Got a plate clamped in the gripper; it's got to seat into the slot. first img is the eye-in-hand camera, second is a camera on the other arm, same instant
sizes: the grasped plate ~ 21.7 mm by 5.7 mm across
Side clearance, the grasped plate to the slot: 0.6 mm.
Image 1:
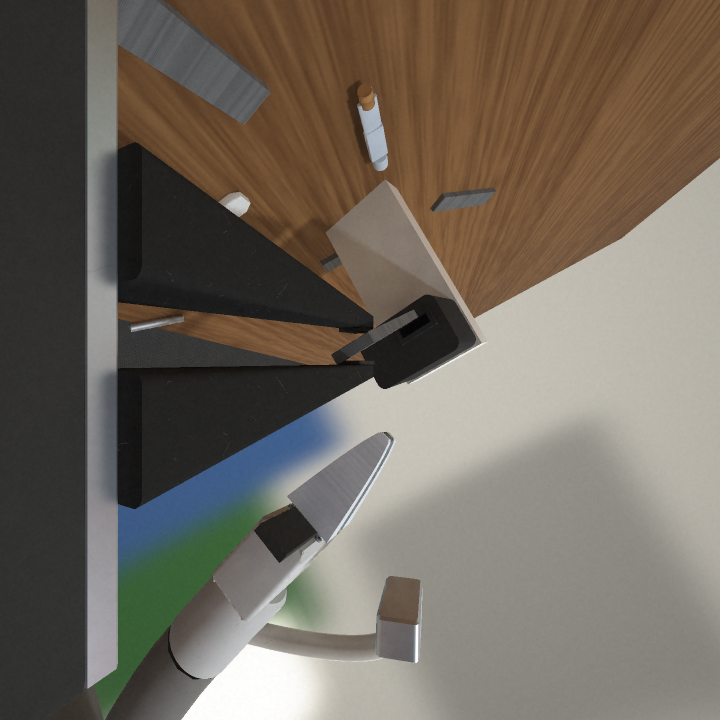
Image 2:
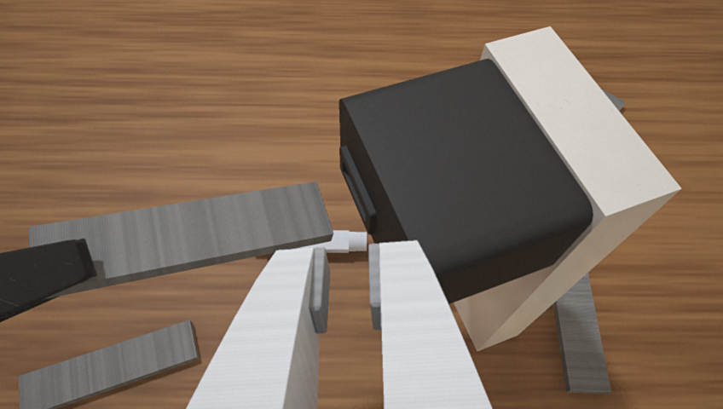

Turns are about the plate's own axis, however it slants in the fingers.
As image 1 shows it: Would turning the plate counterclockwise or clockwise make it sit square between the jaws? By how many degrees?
Clockwise, 28.2°

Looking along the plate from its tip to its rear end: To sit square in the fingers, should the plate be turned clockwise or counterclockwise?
Counterclockwise

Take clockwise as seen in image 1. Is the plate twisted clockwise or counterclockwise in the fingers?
Counterclockwise
